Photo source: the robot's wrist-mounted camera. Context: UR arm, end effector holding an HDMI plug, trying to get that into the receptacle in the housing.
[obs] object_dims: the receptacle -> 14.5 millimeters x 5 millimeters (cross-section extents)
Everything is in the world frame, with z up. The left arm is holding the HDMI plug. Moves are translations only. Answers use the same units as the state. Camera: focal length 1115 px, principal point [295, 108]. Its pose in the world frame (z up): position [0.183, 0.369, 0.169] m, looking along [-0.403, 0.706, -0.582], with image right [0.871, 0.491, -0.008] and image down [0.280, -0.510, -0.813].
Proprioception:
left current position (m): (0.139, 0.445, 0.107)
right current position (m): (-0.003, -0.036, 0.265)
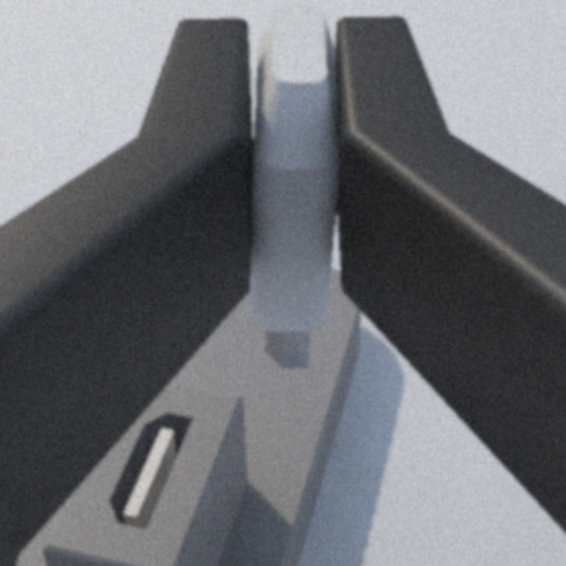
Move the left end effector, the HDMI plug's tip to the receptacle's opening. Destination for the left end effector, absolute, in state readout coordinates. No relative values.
(0.131, 0.429, 0.095)
